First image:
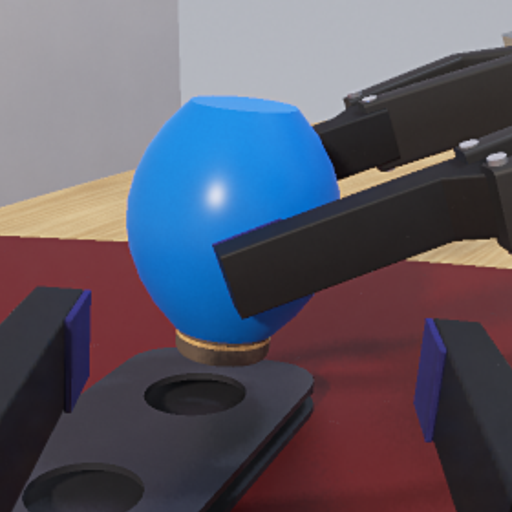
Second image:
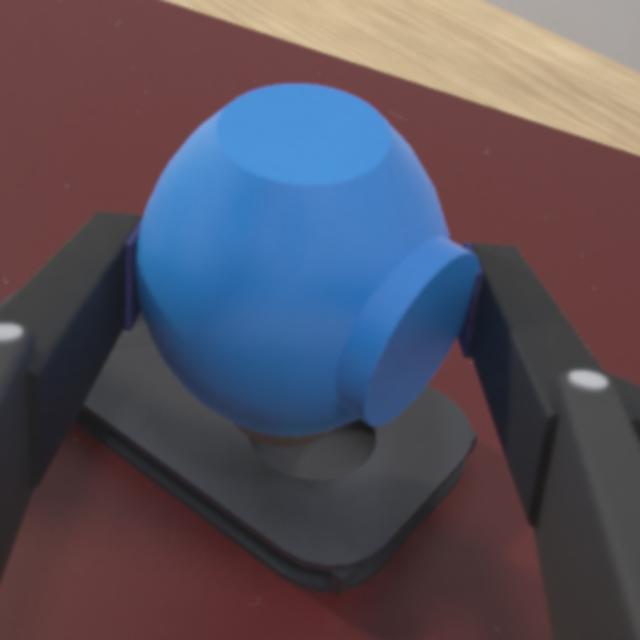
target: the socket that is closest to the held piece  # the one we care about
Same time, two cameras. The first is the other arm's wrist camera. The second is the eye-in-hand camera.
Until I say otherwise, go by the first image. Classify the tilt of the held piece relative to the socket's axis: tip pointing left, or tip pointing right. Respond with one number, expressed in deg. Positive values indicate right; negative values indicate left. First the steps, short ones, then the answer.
Tip at [221, 349]
50 mm back along its center line: [238, 168]
If it were straight, that would be at [217, 167]
The difference has a component of 21.3 px right
At about 3.93 px/mm, that's 21.3 / 3.93 = 5.4 mm
Its top leans asin(5.4 / 50) = 6° that way, so its tip points left
=> -6
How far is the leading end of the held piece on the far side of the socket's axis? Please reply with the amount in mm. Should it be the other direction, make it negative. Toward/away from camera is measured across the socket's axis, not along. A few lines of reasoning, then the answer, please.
The first image: tip at [221, 349], socket at [195, 393]
The second image: tip at [284, 400], socket at [312, 429]
Let g be the gap along the axis, d the offset away from the first image's camera, and s the offset to the right in the first image
s ≈ 7.9 mm
In the first image it looks 11.5 mm out along the axis: 0.91 g + 0.42 d - 0.01 s = 11.5
In the second image it looks -6.5 mm across the axis (right is positive): 0.99 d - 0.12 s = -6.5
Solving: g = 15.3 mm, d = -5.6 mm
=> -5.6
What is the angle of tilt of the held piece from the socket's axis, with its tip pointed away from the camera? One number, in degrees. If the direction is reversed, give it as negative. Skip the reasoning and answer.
0
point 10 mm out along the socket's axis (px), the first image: [193, 360]
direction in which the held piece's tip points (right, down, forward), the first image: [-0.10, 0.92, 0.39]
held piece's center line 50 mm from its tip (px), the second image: [298, 213]
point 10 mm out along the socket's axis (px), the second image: [316, 397]
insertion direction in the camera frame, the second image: [-0.09, 0.78, 0.62]
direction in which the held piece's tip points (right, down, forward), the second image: [-0.07, 0.71, 0.70]
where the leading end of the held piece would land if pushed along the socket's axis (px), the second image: [280, 449]
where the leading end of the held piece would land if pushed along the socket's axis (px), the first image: [223, 400]
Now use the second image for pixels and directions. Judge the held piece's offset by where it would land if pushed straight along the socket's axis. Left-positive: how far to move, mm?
-6.7 mm
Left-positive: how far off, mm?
6.7 mm
